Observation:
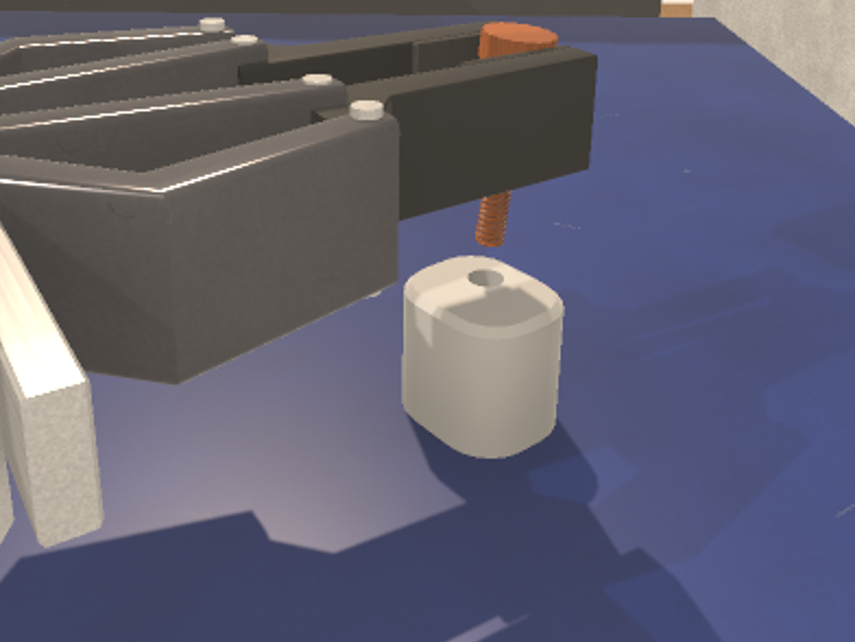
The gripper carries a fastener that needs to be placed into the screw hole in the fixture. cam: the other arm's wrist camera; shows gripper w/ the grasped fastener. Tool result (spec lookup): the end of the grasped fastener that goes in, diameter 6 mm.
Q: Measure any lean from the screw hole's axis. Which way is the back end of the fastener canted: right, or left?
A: It's canted right.

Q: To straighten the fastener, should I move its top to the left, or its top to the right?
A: Top to the left

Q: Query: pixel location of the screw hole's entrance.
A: [485, 278]

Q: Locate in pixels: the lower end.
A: [489, 241]

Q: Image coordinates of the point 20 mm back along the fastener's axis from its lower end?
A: [502, 149]

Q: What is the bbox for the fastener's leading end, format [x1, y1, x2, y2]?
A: [475, 234, 503, 247]

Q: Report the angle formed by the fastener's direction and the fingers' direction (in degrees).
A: 94

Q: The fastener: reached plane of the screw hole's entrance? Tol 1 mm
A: no

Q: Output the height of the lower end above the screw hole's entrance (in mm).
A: 8.1

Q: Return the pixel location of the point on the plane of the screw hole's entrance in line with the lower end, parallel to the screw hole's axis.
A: [487, 277]

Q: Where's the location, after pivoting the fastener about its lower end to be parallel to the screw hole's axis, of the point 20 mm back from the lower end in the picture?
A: [493, 148]
